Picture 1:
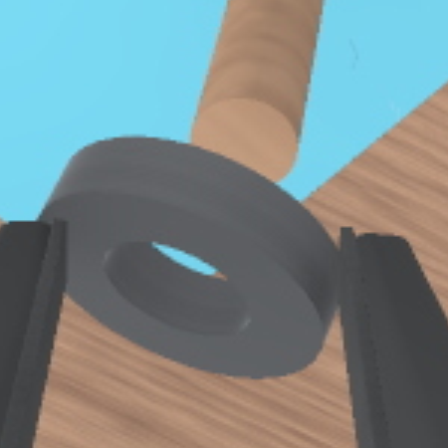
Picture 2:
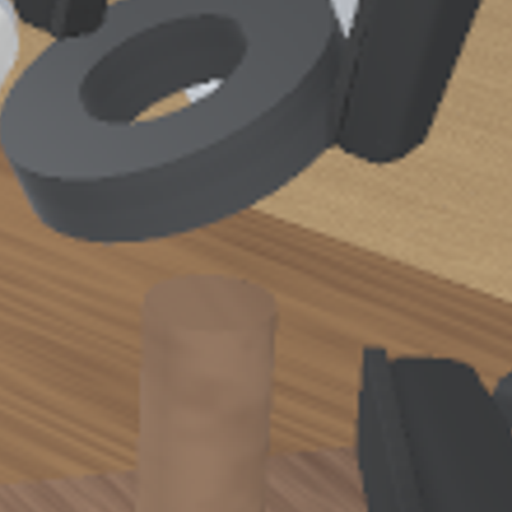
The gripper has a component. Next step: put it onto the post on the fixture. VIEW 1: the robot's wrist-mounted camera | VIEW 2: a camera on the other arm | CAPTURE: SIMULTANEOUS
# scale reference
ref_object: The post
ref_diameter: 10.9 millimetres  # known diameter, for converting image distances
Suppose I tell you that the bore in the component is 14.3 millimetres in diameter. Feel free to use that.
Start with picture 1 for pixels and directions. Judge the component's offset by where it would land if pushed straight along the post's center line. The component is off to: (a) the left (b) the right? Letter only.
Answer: a
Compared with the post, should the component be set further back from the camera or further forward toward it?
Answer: Further forward
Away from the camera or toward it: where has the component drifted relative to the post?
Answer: Away from it
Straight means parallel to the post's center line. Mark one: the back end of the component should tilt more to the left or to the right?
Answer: right
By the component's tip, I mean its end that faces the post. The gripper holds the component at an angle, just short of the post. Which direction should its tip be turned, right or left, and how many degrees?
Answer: Left, 10 degrees
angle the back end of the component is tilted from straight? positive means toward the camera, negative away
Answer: -23°
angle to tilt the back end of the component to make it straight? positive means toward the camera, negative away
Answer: +23°
